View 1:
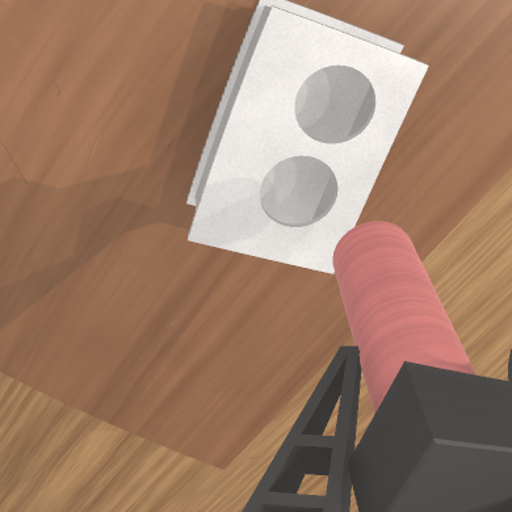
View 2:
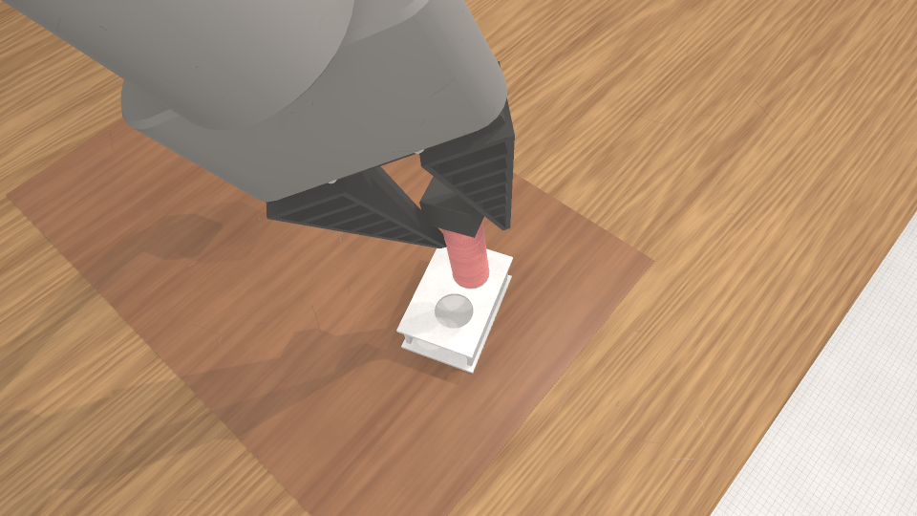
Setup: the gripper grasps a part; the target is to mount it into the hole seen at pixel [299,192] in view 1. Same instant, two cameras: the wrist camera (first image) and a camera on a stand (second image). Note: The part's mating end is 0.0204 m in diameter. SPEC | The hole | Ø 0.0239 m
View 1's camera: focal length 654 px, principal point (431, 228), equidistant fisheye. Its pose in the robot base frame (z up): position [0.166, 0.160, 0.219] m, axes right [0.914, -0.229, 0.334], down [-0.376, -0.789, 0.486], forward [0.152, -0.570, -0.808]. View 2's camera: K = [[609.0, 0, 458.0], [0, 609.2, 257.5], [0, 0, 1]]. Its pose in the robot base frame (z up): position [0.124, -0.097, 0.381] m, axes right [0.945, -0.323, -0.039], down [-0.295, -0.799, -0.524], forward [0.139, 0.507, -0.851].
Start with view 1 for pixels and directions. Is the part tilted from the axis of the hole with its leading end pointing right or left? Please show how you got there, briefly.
Leading end at (373, 257)
50 mm back along its center line: (426, 395)
If it were straight, that would be at (444, 395)
The difference has a component of 16.8 px left
At about 5.32 px/mm, that's 16.8 / 5.32 = 3.2 mm
Its rear end leans asin(3.2 / 50) = 4° that way, so its leading end points right
So: Right

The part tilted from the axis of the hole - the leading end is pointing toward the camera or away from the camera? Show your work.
Leading end at (373, 257)
50 mm back along its center line: (426, 395)
If it were straight, that would be at (444, 395)
The difference has a component of 6.4 px toward the camera
At about 3.47 px/mm, that's 6.4 / 3.47 = 1.8 mm
Its rear end leans asin(1.8 / 50) = 2° that way, so its leading end points away from the camera
So: Away

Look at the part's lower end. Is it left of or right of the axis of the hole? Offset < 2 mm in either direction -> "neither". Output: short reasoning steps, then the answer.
Leading end at (373, 257), hole at (299, 192)
Gap along the axis ≈ 43.0 mm
Pushed straight in, it lands at (336, 183)
Its miss has a component of 37.9 px right
Scale that way ≈ 3.32 px/mm
Offset = 37.9 / 3.32 = 11.4 mm
So: Right

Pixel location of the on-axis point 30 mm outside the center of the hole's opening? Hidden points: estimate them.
(318, 243)

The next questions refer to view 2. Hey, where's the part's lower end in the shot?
(471, 272)

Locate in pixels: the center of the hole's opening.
(453, 310)

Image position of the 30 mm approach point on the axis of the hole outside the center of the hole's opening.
(451, 287)

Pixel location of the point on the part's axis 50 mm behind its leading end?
(461, 220)

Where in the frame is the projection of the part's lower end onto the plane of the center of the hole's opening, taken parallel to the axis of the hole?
(472, 307)

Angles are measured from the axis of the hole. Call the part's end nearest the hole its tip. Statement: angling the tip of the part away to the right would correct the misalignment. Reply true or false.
false

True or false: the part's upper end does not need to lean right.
false
